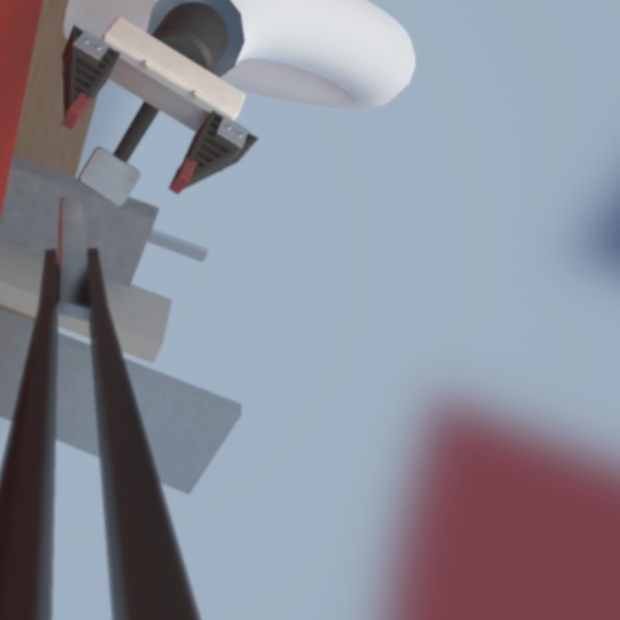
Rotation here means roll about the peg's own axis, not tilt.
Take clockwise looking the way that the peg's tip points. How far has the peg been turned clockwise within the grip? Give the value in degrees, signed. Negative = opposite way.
18
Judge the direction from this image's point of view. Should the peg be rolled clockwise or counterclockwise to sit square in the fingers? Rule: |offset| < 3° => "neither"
Counterclockwise
